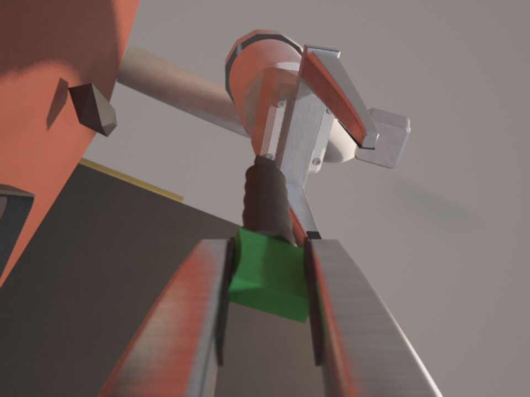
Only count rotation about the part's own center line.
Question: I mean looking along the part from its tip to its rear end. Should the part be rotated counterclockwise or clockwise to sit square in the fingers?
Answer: Clockwise
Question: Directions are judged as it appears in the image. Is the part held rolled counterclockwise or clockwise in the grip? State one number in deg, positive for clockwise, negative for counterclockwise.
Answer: 21
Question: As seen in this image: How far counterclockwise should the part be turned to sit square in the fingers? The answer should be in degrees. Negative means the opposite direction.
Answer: 21
